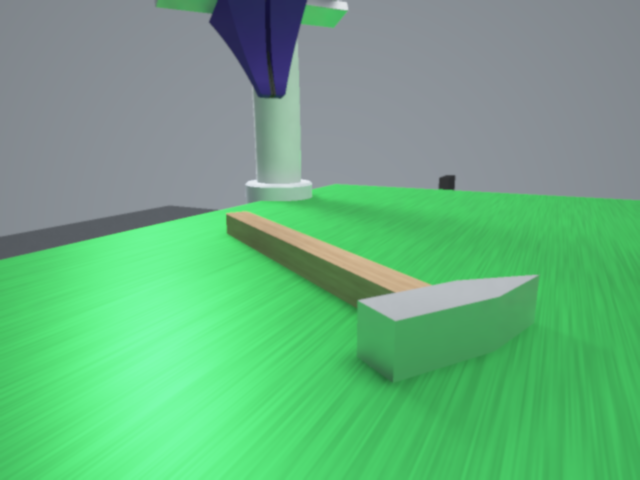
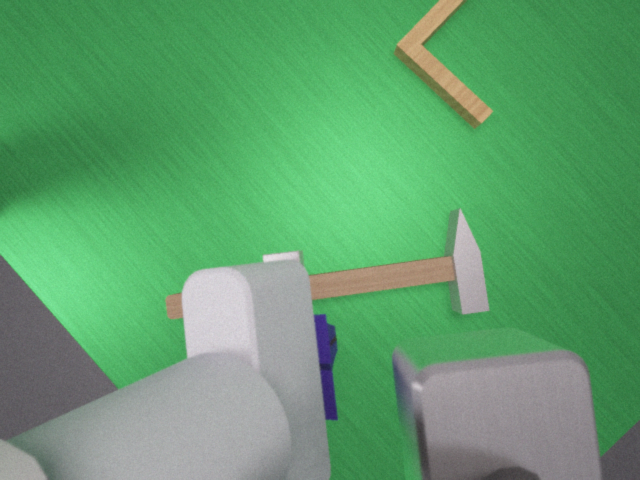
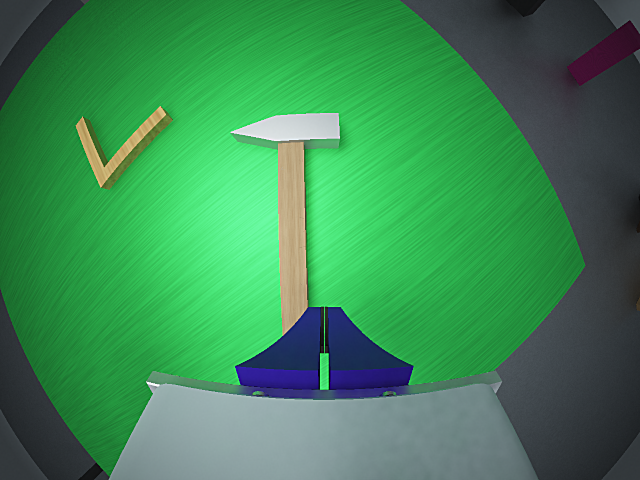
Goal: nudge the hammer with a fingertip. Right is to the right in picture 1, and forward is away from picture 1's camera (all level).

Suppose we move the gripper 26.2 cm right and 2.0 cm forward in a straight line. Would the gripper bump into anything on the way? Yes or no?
No
